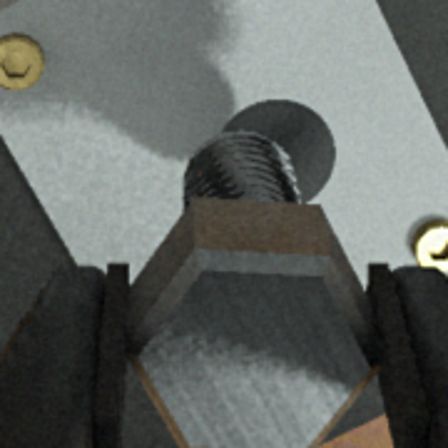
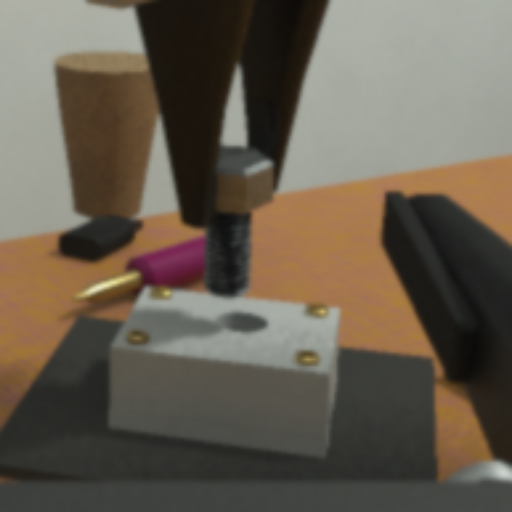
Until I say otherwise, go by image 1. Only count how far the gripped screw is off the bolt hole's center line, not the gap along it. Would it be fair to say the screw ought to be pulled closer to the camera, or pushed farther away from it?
pushed
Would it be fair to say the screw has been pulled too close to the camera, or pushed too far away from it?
pulled
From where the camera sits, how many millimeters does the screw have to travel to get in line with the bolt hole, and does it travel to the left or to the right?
4.4 mm, to the right
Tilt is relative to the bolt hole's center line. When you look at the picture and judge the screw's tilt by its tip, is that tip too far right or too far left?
The tip is too far right.
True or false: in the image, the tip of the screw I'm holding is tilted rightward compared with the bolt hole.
True
